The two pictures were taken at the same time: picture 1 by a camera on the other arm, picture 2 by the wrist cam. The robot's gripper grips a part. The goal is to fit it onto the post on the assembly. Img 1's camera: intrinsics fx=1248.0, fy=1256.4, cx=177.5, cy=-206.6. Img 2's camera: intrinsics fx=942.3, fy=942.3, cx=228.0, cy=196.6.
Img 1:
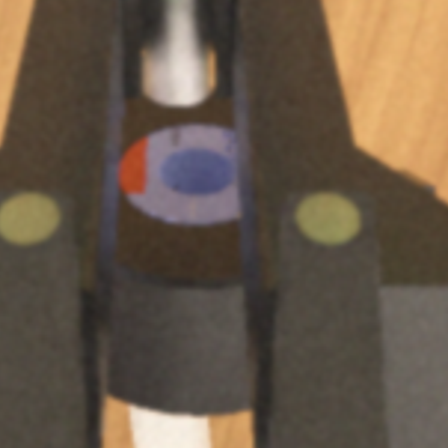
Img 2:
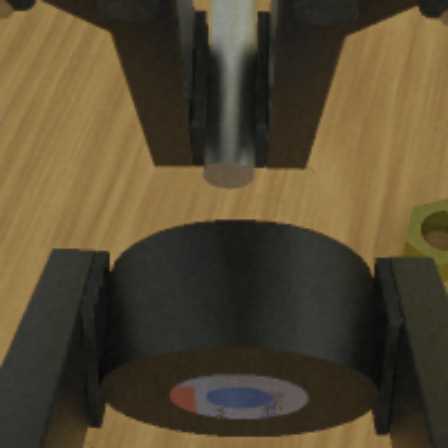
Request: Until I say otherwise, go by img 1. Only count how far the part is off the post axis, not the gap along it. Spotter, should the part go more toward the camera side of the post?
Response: Yes

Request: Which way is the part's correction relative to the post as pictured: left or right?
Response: Left

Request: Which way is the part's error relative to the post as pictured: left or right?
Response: Right

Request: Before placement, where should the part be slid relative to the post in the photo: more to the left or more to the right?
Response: It should be slid more to the left.
